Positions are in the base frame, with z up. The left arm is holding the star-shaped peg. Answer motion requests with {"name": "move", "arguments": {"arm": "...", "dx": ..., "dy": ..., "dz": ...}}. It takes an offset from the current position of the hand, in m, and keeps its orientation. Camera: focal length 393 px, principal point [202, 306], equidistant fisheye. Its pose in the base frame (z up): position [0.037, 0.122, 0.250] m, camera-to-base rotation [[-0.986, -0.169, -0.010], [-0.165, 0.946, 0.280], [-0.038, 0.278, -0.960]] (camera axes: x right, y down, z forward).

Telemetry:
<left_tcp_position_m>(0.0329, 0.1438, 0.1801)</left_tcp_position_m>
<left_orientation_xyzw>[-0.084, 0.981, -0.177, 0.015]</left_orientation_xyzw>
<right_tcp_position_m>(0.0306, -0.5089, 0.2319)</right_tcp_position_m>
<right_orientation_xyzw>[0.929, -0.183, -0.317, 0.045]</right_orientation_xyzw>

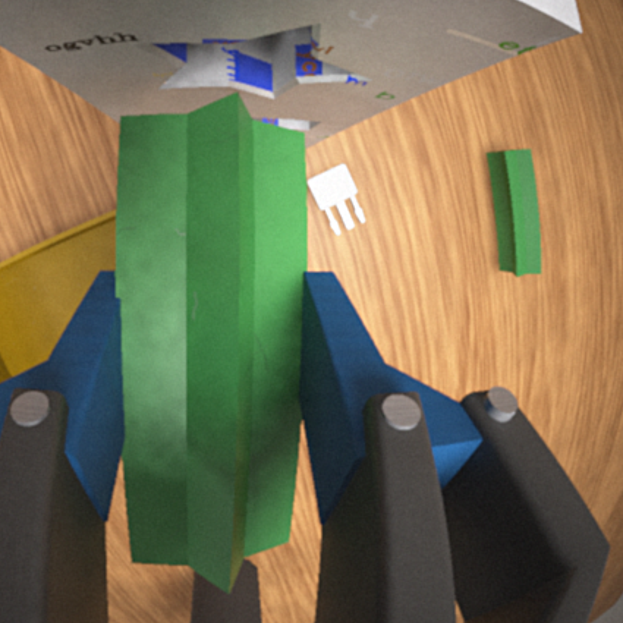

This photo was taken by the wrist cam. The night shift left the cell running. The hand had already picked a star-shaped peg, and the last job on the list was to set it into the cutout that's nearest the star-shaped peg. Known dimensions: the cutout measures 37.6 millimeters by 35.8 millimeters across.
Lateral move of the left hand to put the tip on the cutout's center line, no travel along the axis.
{"name": "move", "arguments": {"arm": "left", "dx": -0.0069, "dy": -0.0012, "dz": 0.0077}}
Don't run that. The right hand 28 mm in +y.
{"name": "move", "arguments": {"arm": "right", "dx": 0.0000, "dy": 0.0280, "dz": 0.0000}}
